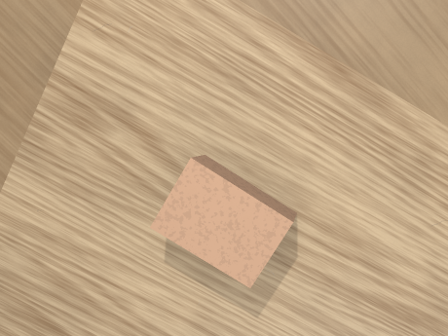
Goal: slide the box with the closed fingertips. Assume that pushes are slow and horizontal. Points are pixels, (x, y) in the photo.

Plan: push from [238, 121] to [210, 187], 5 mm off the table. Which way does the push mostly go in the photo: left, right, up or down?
down

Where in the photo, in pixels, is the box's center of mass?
[227, 219]

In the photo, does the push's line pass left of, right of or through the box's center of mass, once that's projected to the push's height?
Left of it

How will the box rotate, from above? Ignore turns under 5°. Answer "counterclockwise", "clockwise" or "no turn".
counterclockwise
